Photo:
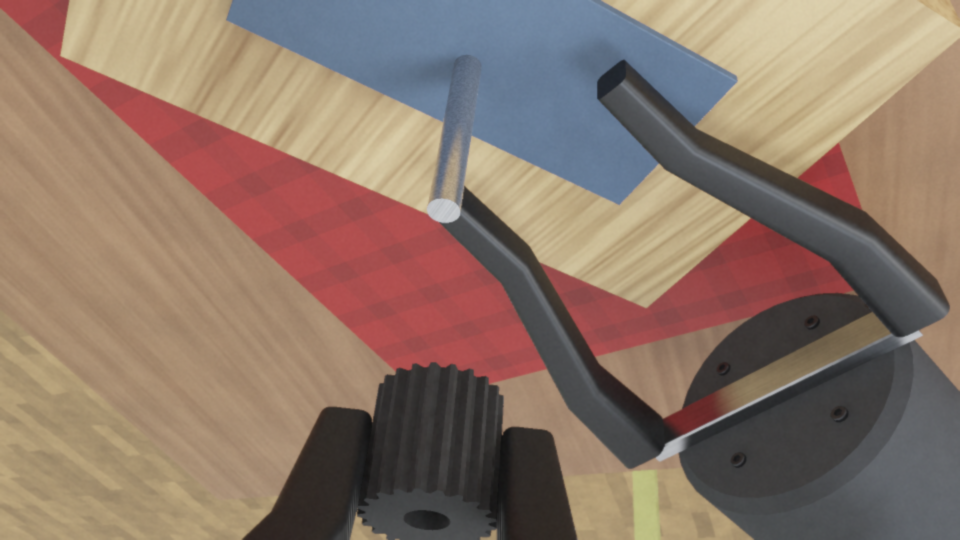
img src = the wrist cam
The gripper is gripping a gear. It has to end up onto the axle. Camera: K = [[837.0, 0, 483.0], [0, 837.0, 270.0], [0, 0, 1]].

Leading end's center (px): (440, 397)
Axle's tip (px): (443, 210)
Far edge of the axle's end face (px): (441, 222)
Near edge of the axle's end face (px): (445, 199)
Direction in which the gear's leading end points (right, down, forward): [0.07, -0.76, 0.65]
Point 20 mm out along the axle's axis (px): (432, 277)
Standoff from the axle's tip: 51.3 mm
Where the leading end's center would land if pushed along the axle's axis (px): (468, 201)
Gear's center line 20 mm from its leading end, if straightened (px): (426, 500)

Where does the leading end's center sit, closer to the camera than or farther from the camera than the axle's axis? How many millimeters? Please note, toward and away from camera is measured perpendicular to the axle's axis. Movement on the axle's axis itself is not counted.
Closer, 4.1 mm

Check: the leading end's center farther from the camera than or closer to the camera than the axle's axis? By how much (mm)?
Closer, 4.1 mm
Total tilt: 1 degree
